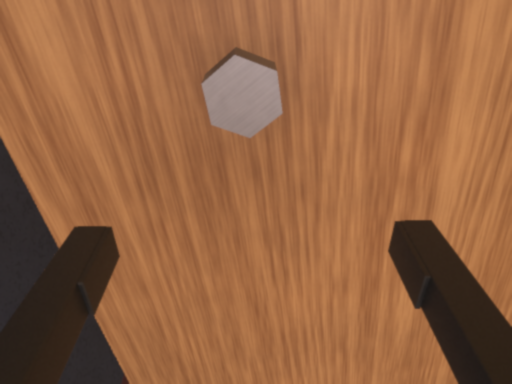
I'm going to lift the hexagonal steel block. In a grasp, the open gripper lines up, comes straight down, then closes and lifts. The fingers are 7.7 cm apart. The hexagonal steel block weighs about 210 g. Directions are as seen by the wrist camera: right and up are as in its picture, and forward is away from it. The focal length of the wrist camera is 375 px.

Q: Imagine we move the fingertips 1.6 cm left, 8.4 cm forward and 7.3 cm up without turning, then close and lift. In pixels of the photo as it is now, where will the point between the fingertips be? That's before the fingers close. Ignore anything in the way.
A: (222, 73)

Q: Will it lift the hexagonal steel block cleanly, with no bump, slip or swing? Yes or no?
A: No
